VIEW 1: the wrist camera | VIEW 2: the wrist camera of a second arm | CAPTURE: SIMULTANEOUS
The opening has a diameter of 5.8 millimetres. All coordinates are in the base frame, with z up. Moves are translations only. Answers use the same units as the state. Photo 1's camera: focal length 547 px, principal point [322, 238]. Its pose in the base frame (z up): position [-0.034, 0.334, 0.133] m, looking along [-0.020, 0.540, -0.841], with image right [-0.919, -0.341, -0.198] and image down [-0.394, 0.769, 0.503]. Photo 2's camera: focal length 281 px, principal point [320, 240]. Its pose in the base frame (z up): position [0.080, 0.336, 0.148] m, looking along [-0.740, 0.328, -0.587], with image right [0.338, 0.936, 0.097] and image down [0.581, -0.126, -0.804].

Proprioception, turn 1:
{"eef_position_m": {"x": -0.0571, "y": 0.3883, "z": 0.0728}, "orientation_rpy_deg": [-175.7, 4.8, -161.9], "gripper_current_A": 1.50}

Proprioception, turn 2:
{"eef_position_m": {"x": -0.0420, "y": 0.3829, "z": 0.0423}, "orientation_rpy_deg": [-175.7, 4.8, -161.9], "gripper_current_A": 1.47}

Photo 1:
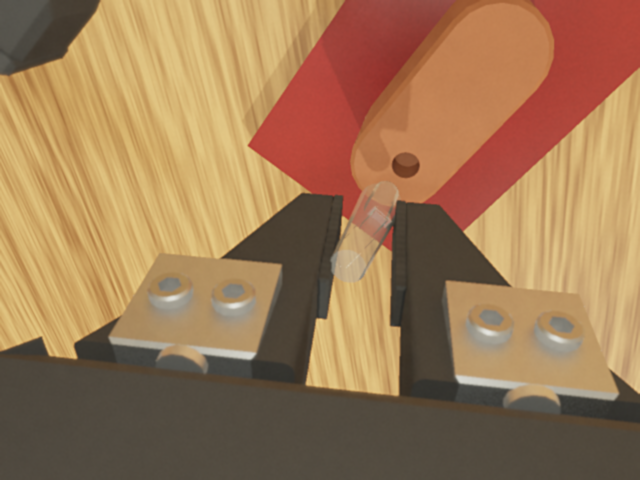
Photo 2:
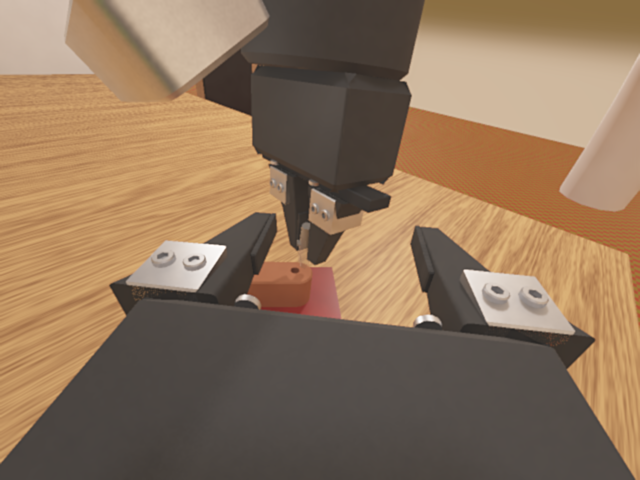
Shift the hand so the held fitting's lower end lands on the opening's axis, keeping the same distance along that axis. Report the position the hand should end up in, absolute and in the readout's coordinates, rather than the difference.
{"x": -0.0436, "y": 0.3776, "z": 0.0423}
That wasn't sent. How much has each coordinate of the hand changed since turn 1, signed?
{"x": 0.0151, "y": -0.0054, "z": -0.0305}
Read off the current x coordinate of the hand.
-0.0420
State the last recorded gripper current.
1.47 A
